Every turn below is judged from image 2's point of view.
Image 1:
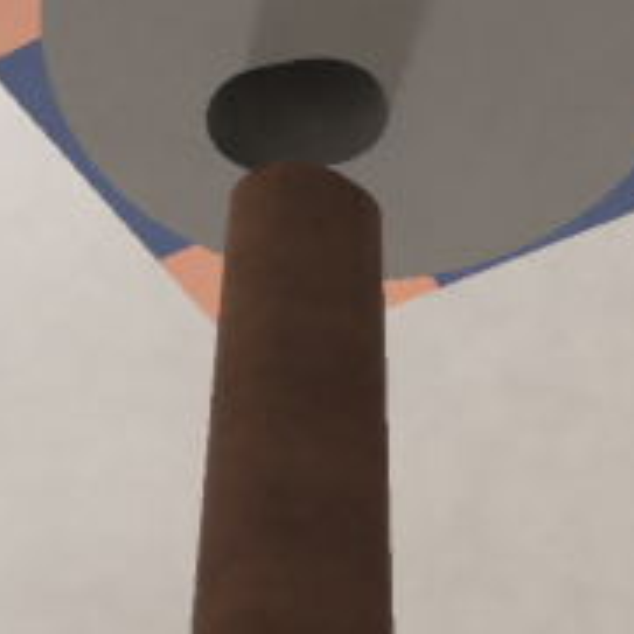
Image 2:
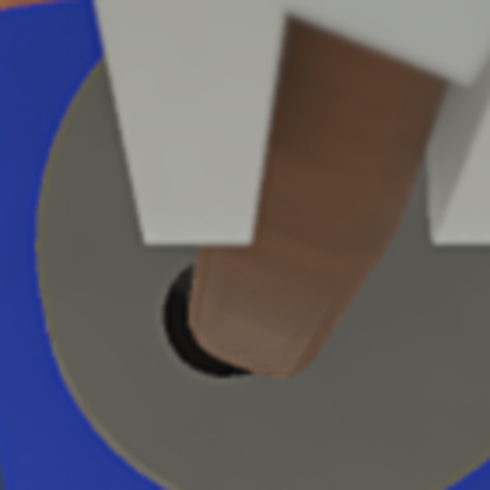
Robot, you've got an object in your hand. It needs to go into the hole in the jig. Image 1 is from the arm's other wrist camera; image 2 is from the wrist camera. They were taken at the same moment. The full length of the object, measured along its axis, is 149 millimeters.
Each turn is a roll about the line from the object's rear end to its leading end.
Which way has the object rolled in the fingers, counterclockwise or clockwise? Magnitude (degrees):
clockwise, 22.2°
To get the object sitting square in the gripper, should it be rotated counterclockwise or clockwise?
counterclockwise
